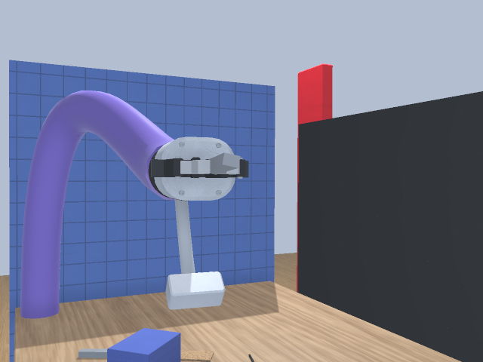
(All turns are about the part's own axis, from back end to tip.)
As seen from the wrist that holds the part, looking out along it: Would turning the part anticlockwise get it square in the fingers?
no

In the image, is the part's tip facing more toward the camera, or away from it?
toward
